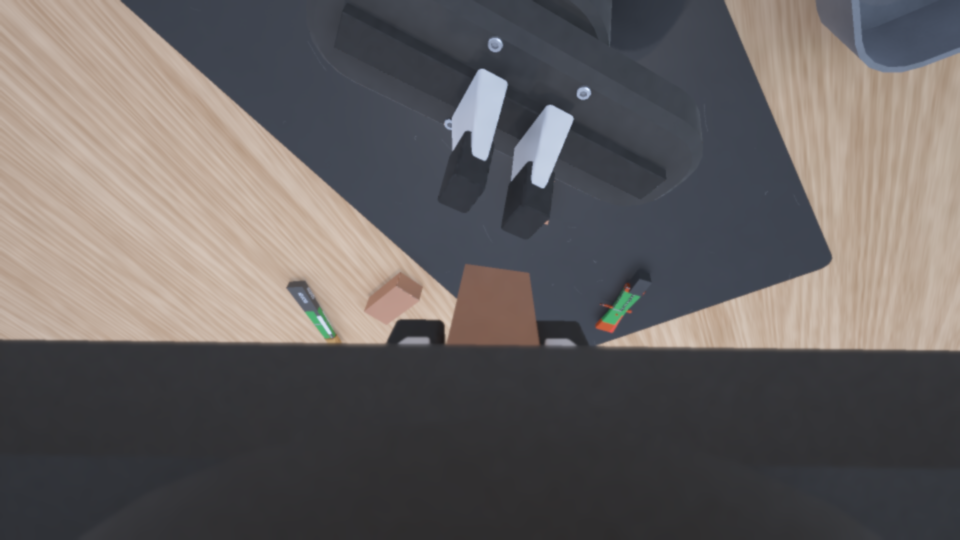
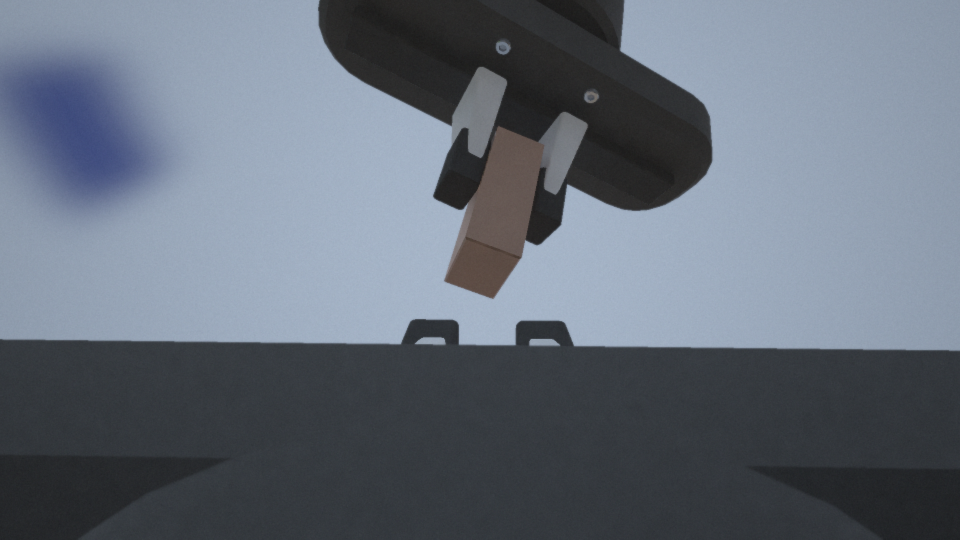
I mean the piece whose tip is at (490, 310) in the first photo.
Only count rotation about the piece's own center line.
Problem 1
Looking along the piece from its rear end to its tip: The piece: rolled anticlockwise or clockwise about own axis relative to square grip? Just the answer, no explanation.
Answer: clockwise

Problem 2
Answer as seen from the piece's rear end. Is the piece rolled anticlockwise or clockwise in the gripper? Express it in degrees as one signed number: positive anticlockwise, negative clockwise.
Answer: -7.4

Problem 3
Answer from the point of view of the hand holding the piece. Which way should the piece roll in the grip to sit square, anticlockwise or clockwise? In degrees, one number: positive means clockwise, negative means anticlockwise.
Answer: -7.4
